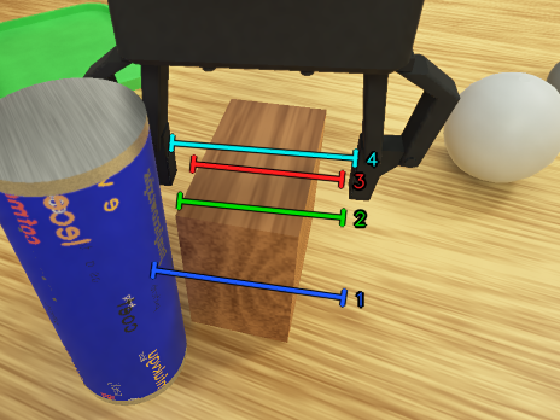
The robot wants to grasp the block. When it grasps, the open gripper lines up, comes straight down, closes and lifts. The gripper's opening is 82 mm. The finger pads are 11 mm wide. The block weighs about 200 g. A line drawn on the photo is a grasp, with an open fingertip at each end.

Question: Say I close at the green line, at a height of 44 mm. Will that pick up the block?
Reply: Yes
